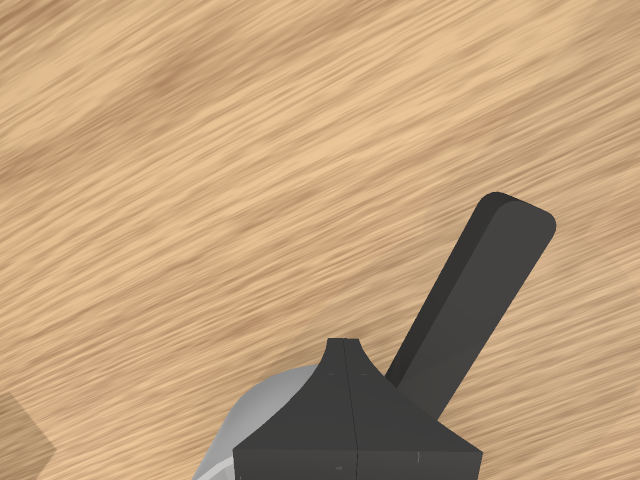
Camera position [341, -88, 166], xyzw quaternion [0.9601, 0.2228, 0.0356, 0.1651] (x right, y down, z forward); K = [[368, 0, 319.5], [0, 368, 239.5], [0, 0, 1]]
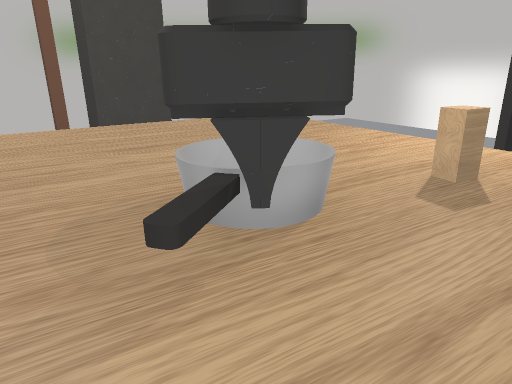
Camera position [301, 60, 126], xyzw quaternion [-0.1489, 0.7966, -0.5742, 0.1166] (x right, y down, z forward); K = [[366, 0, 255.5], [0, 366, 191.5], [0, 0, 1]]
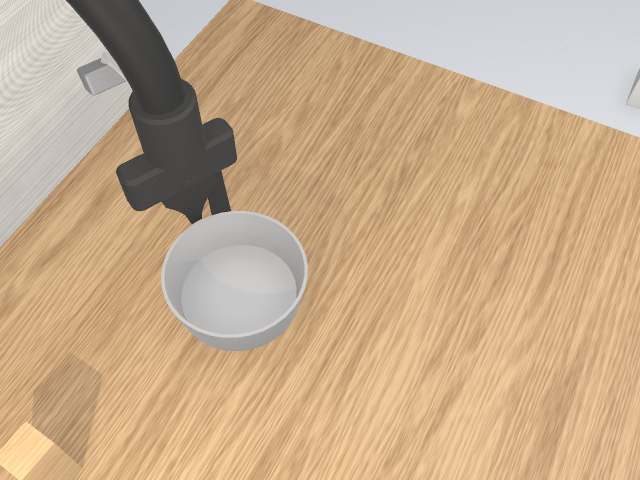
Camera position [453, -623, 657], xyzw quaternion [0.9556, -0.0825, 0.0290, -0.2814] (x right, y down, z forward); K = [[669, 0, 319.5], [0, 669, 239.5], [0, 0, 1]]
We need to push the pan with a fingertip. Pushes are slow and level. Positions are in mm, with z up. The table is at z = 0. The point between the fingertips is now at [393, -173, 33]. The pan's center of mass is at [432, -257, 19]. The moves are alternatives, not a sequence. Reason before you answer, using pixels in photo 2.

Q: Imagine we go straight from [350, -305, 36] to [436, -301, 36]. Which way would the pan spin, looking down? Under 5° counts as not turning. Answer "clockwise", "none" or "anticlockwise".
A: Center of mass: [253, 185]
Path: [347, 163] to [264, 158]
Looking along the push, its line passes 44 mm right of the center of mass.
Pushing on the right turns it counterclockwise.
Answer: anticlockwise

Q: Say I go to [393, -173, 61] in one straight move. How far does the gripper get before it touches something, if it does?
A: Path of the gripper's tip: [259, 205] to [259, 167]
Height above the table: 33 mm to 61 mm
Nothing is in the way.
Answer: All the way

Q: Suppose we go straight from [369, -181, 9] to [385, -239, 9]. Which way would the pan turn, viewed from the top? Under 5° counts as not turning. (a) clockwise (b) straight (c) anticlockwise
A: Center of mass: [253, 185]
Path: [293, 235] to [294, 206]
Looking along the push, its line passes 40 mm right of the center of mass.
Pushing on the right turns it counterclockwise.
Answer: c

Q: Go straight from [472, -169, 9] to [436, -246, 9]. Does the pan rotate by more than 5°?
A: Center of mass: [253, 185]
Path: [167, 223] to [245, 198]
Looking along the push, its line passes 1 mm right of the center of mass.
That leaves almost no lever to turn it.
Answer: No
